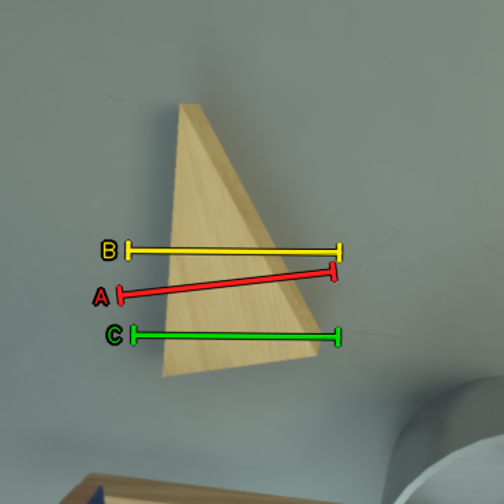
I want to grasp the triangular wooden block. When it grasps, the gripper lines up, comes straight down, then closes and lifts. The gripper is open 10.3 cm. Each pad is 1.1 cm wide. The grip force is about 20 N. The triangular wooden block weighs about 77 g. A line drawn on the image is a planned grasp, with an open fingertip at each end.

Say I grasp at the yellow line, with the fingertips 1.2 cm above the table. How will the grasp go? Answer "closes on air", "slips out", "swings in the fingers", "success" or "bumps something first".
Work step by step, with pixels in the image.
Open fingertips: (128, 250) and (339, 252)
Way in: clear.
The fingers overlap it by 1.5 cm from their tips.
Width at the pads: 4.6 cm
Once gripped, the pads press on it about 15° from head-on.
Weight: about 77 g
Center of mass: (228, 277), 1.2 cm horizontally from the middle of where it's gripped
The pads can hold that.
Answer: success
